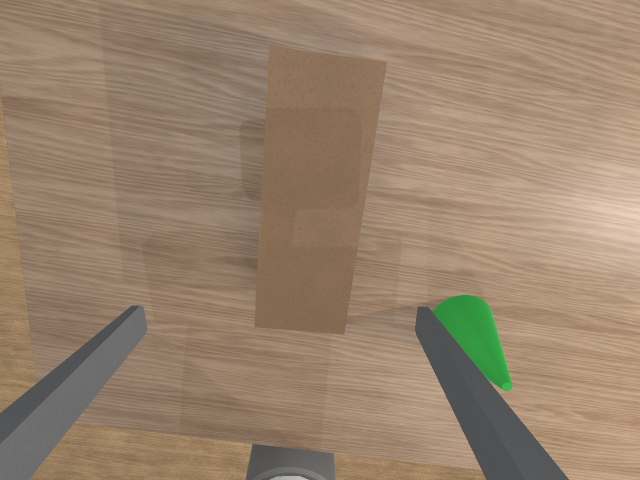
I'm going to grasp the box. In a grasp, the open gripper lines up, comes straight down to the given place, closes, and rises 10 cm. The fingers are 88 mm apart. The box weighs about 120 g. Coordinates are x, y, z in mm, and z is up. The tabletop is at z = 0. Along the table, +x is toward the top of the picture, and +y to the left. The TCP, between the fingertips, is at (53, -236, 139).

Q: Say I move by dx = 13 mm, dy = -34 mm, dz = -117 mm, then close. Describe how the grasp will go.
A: A finger hits the box on the way in.
